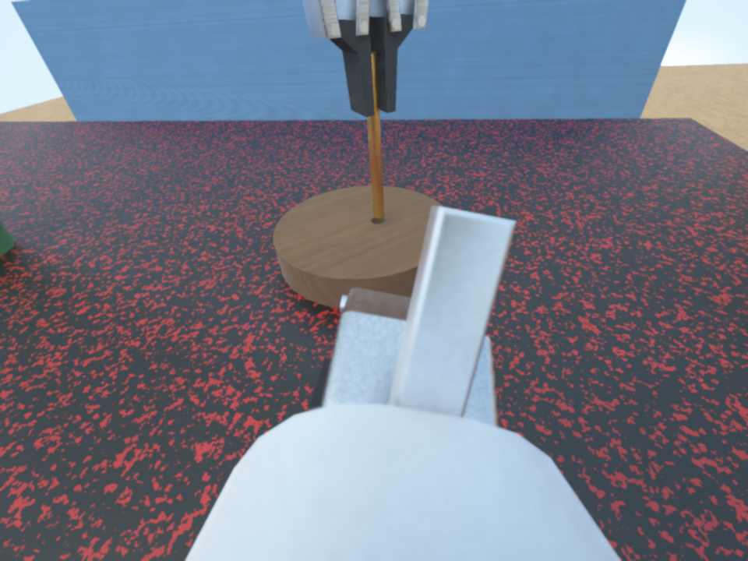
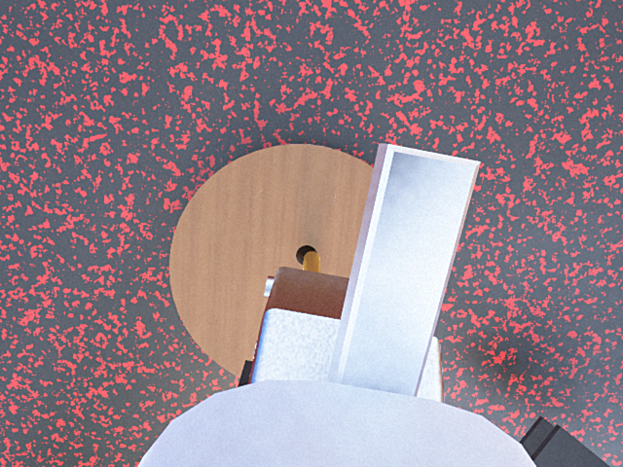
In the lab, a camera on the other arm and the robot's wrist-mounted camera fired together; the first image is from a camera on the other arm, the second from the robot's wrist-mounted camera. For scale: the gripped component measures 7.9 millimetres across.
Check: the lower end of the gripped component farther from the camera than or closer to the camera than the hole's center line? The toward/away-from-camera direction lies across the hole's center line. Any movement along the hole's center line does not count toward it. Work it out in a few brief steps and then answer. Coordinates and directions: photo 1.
Photo 1: tip at [379, 215], hole at [377, 220]
Photo 2: tip at [311, 259], hole at [306, 255]
Let g be the gap along the axis, d the offset away from photo 1's camera, and s the offset to the right in photo 1
s ≈ 1.1 mm
In photo 1 it looks 3.3 mm out along the axis: 0.87 g + 0.49 d = 3.3
In photo 2 it looks 2.5 mm across the axis (right is positive): -0.82 d + 0.58 s = 2.5
Solving: g = 5.1 mm, d = -2.3 mm
Answer: Closer

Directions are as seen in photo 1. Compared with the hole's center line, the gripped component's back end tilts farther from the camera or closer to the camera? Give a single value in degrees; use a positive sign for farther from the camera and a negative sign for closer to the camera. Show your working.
Tip at [379, 215]
50 mm back along its center line: [374, 144]
If it were straight, that would be at [375, 144]
The difference has a component of 0.2 px farther from the camera
At about 0.53 px/mm, that's 0.2 / 0.53 = 0.4 mm
Its back end leans asin(0.4 / 50) = 0° that way
Answer: 0
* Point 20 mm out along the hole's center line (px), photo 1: [376, 194]
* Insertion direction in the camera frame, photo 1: [0.05, 0.77, 0.63]
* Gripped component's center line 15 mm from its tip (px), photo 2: [311, 268]
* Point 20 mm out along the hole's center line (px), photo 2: [306, 267]
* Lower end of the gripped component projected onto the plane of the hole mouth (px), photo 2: [311, 256]
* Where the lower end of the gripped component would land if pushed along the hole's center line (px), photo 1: [379, 221]

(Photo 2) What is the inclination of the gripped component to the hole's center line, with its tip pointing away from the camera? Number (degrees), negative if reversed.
0
